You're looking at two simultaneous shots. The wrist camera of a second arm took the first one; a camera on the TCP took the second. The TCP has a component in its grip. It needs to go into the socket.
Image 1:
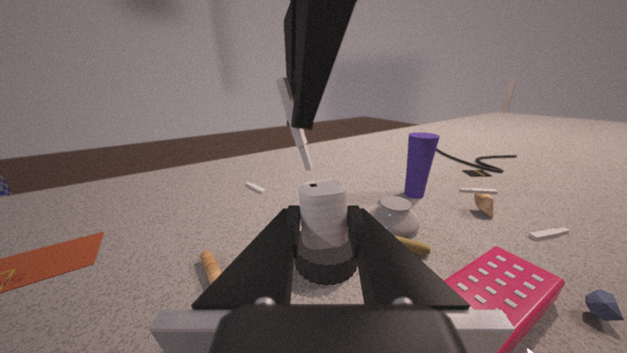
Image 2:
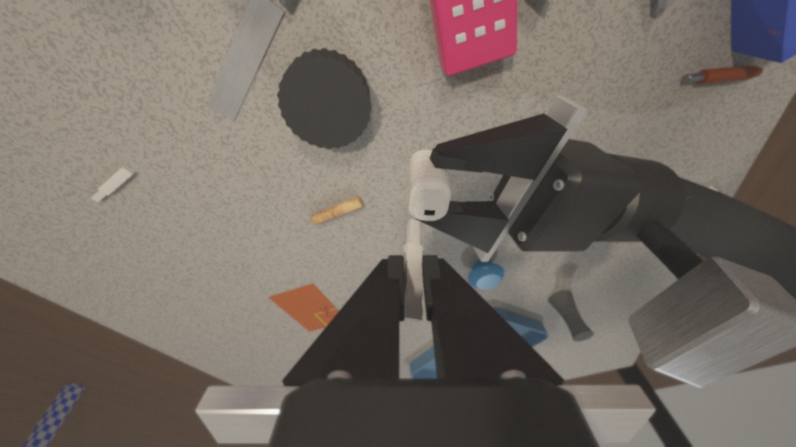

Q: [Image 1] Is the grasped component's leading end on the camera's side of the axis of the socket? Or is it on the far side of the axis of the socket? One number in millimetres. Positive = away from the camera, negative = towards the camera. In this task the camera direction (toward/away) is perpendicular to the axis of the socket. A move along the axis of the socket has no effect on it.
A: 7.3

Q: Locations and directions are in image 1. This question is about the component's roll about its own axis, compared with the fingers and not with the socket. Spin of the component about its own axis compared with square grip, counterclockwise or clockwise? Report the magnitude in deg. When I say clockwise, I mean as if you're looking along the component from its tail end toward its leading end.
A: 25° clockwise

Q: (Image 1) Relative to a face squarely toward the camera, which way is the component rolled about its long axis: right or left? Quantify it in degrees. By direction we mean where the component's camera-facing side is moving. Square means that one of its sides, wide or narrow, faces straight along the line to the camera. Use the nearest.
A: Can't tell exactly from this view: somewhere between 25° left and 26° right. A closer look or another angle would help.

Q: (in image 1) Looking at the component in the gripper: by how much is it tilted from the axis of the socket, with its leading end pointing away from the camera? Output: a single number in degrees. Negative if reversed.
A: 2

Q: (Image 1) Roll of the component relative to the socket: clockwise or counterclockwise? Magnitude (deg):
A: 22° clockwise

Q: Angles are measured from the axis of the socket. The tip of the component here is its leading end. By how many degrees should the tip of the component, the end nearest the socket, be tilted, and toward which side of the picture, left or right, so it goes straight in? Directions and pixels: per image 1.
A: 14° to the left
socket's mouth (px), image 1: [313, 185]
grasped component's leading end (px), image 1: [309, 168]
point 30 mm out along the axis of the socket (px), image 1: [309, 120]
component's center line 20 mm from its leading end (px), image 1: [297, 129]
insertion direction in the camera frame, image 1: [0.05, 0.96, 0.27]
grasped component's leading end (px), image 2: [413, 221]
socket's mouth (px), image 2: [429, 212]
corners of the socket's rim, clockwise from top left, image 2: [424, 209], [435, 210], [434, 215], [423, 215]
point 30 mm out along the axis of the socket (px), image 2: [434, 263]
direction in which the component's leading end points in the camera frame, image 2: [0.04, -0.83, 0.56]
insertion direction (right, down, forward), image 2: [0.02, -0.68, 0.74]
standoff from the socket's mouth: 6.3 mm
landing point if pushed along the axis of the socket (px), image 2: [413, 212]
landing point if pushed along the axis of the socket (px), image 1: [310, 180]

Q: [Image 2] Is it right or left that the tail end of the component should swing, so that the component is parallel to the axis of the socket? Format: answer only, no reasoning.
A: right

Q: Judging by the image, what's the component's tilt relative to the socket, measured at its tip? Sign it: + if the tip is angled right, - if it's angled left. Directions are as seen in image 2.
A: 3°
